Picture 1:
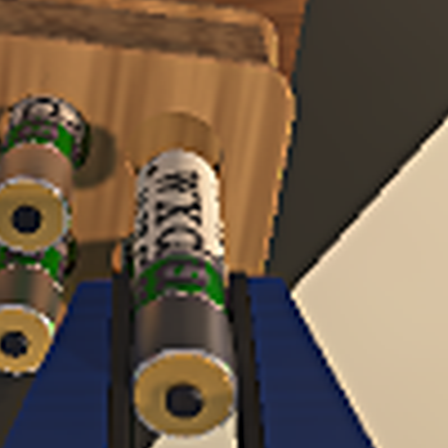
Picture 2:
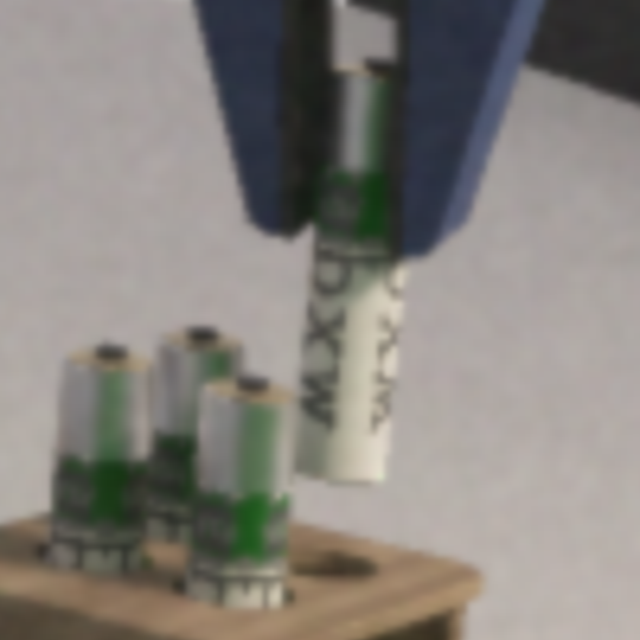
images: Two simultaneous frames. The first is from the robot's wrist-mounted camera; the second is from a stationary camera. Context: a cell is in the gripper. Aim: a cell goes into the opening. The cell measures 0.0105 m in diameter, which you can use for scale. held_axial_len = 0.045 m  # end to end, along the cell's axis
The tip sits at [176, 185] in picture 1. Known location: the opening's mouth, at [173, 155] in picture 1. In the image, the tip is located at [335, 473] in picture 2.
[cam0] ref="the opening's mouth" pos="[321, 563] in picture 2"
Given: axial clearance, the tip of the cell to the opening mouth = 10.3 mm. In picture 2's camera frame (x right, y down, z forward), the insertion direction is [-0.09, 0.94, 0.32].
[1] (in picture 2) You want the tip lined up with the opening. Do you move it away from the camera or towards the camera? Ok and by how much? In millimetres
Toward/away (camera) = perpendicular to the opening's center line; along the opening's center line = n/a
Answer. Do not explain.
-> 0.5 mm towards

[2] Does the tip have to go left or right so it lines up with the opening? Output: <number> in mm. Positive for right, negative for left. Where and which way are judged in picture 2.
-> -0.5
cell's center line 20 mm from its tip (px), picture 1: [179, 265]
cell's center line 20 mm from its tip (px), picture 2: [354, 293]
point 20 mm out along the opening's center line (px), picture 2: [340, 387]
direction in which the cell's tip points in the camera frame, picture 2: [-0.09, 0.94, 0.32]
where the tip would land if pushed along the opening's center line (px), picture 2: [326, 562]
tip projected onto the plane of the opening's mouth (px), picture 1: [175, 150]
